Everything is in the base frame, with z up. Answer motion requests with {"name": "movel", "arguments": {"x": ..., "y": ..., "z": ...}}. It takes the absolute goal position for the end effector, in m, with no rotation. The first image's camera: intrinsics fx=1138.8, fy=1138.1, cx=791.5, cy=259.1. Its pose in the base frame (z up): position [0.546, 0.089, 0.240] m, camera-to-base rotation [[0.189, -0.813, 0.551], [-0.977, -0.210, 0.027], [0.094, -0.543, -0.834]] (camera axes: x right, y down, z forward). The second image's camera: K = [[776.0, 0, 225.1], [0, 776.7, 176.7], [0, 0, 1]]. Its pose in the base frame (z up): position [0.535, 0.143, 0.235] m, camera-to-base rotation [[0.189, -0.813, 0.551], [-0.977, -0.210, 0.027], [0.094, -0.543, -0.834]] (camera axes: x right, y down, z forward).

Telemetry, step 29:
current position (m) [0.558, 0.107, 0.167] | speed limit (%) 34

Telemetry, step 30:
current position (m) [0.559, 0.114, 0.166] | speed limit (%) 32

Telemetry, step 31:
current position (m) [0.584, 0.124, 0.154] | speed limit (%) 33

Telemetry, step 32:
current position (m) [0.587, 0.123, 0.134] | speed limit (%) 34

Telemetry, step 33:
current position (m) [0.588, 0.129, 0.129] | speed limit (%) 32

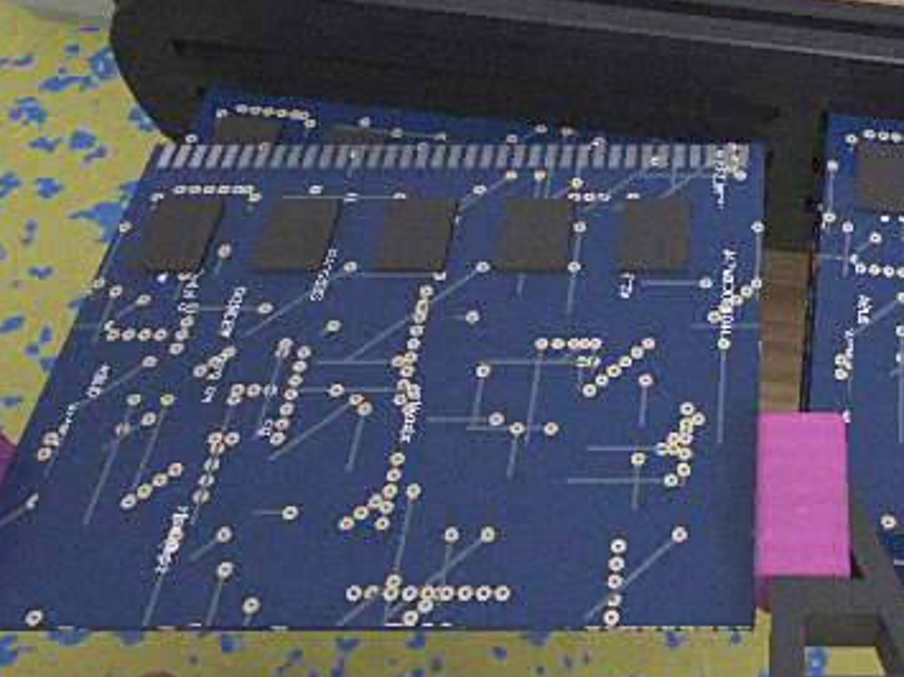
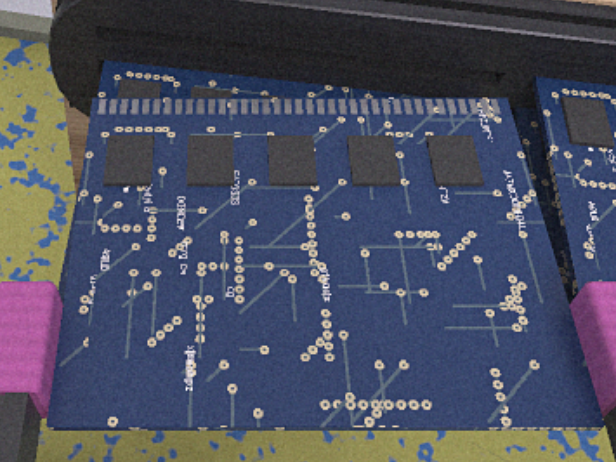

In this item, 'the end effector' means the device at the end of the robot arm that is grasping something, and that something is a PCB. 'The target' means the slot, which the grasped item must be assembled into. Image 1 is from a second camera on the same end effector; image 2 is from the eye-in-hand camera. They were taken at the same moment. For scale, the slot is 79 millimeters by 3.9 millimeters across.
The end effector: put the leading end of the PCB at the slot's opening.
{"name": "movel", "arguments": {"x": 0.598, "y": 0.130, "z": 0.129}}
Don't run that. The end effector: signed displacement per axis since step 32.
[0.001, 0.006, -0.005]
